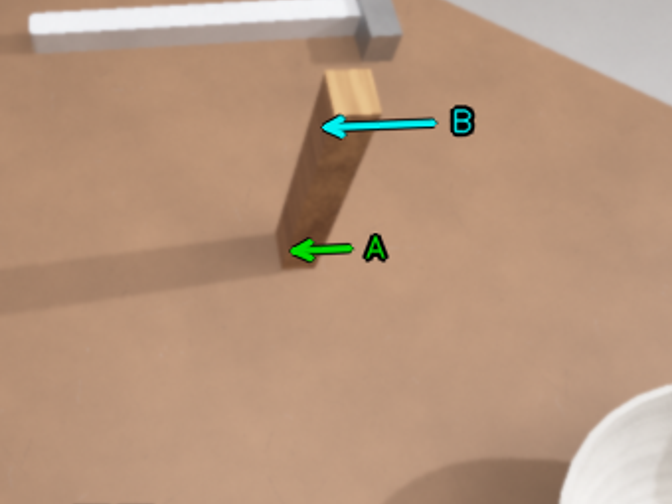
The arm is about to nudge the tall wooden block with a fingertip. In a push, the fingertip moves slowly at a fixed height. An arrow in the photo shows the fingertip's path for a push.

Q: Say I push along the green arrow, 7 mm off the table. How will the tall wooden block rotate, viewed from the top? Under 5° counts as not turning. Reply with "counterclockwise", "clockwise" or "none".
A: clockwise
